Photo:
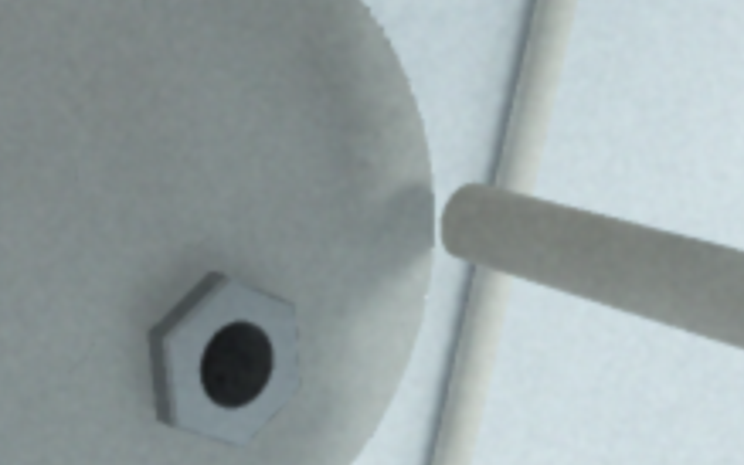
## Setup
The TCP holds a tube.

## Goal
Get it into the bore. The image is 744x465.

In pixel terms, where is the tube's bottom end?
(468, 221)

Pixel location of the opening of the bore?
(237, 365)

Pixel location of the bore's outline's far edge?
(271, 372)

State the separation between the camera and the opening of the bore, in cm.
11.4 cm

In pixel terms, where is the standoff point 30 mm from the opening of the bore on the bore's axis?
(497, 459)

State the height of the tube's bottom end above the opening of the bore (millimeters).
3

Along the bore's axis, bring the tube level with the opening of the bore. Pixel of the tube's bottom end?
(444, 216)

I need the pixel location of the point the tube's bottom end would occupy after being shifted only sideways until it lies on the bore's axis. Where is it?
(259, 373)

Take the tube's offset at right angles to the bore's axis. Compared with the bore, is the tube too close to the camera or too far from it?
Too far

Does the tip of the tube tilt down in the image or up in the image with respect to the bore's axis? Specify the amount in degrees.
4° up

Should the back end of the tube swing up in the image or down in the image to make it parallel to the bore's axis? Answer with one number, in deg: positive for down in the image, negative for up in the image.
-4

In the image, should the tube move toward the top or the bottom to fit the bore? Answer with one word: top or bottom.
bottom

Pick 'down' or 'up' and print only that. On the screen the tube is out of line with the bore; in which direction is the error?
up

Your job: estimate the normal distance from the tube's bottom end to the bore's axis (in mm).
25
